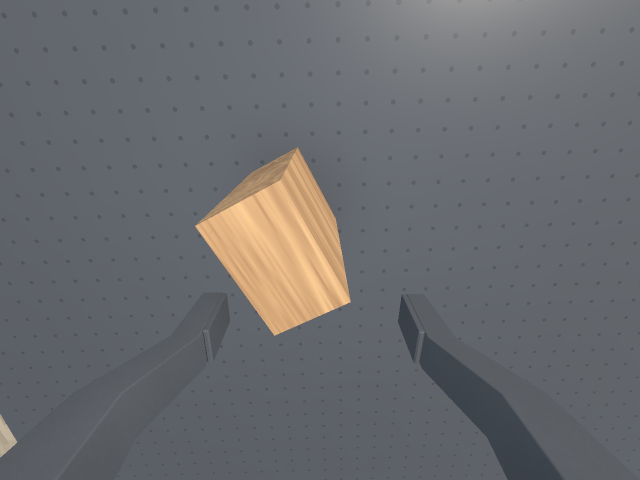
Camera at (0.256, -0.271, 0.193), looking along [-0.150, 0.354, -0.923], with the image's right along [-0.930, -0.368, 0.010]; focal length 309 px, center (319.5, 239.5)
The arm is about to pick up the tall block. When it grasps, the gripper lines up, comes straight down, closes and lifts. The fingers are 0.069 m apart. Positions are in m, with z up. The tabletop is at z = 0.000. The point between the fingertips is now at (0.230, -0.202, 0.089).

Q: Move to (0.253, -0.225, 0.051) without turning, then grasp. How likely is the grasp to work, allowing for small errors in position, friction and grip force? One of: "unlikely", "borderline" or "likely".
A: likely

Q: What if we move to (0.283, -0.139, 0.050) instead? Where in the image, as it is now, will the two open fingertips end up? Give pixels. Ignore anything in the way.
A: (126, 326) and (249, 326)

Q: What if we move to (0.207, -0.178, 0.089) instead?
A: (265, 364) and (420, 365)
